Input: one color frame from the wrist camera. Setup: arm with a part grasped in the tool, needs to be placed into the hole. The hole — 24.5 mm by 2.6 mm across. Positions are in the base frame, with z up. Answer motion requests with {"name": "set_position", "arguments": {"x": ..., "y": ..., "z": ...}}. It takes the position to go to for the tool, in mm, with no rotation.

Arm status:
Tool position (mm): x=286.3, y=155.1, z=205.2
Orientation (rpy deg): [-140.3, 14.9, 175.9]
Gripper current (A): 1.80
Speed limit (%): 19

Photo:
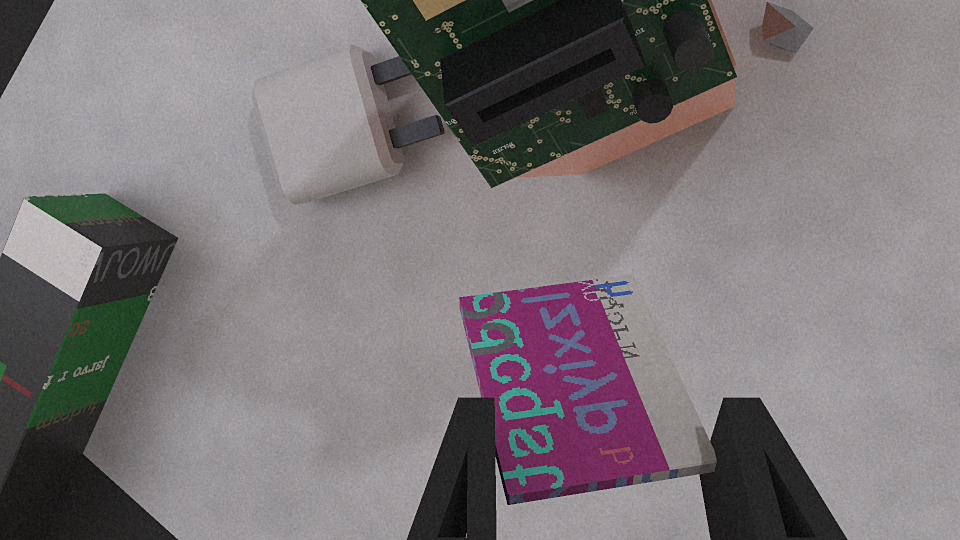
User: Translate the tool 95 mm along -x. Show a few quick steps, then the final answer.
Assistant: Now at x=286.3, y=155.1, z=205.2
Move by x=-95.0, y=0.0, z=0.0
x: 286.3 - 95.0 = 191.3
y: 155.1 + 0.0 = 155.1
z: 205.2 + 0.0 = 205.2
Answer: {"name": "set_position", "arguments": {"x": 191.3, "y": 155.1, "z": 205.2}}

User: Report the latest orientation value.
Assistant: [-140.3, 14.9, 175.9]
